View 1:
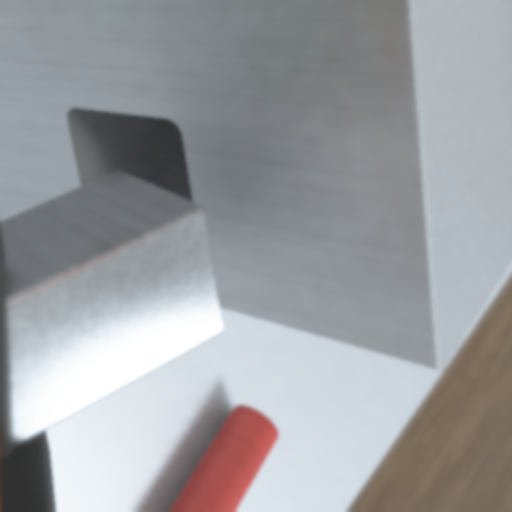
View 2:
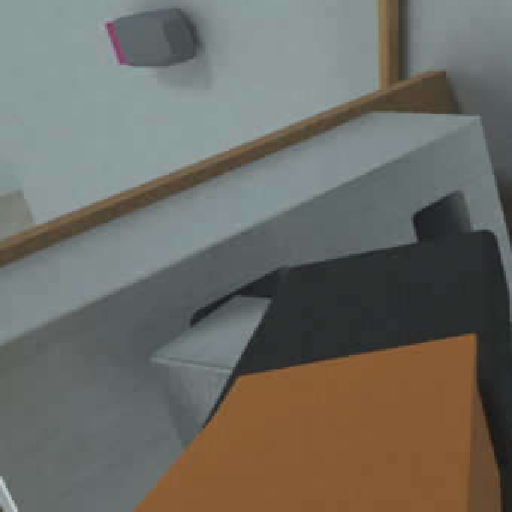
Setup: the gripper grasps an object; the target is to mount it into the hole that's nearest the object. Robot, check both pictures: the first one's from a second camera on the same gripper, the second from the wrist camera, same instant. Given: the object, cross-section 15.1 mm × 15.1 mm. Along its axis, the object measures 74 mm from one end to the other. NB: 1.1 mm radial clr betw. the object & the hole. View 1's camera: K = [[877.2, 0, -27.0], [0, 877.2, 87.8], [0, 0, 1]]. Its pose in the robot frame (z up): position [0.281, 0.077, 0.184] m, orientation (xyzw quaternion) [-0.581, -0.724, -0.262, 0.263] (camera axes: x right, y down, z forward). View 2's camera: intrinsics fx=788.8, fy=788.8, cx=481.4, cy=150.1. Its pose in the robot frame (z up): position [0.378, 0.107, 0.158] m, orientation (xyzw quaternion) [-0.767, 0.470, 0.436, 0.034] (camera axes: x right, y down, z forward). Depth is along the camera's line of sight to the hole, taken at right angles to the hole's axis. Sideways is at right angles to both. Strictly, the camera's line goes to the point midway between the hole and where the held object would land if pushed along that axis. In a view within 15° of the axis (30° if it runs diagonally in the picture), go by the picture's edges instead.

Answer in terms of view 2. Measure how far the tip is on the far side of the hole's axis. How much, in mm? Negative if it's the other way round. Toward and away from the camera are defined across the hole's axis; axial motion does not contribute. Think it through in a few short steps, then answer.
View 2: tip at (212,374), hole at (261,339)
View 1: tip at (170,245), hole at (130,176)
Let g be the gap along the axis, d the offset away from view 2's camera, and s the offset downward in view 2
s ≈ 6.9 mm
In view 2 it looks -3.3 mm out along the axis: 0.52 g + 0.85 d - 0.05 s = -3.3
In view 1 it looks 1.1 mm out along the axis: 0.72 g - 0.03 d - 0.69 s = 1.1
Solving: g = 7.8 mm, d = -8.2 mm
Answer: -8.2
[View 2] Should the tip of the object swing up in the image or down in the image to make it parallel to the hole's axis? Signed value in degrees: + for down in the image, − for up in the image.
-13
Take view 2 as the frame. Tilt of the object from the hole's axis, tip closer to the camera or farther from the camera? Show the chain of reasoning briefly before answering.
Tip at (212,374)
10 mm back along its center line: (268,384)
If it were straight, that would be at (248,397)
The difference has a component of 12.5 px farther from the camera
At about 7.02 px/mm, that's 12.5 / 7.02 = 1.8 mm
Its tail end leans asin(1.8 / 10) = 10° that way, so its tip points closer to the camera
Answer: Closer
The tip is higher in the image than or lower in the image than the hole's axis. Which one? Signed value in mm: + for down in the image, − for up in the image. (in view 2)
6.9
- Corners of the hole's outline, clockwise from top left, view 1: (64,106), (179,119), (201,251), (89,224)
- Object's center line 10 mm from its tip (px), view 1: (96,282)
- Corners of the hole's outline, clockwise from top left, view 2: (186,316), (294,259), (326,359), (226,422)
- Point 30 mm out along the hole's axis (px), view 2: (383,400)
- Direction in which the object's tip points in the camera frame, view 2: [-0.86, 0.03, 0.52]
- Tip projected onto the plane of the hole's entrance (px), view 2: (187,358)
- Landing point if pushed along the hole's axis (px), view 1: (208,212)
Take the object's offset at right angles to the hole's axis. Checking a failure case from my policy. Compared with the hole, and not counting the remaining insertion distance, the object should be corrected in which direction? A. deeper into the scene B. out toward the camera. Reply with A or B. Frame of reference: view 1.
A
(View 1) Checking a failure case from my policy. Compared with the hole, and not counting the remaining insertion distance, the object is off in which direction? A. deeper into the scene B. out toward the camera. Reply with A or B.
B
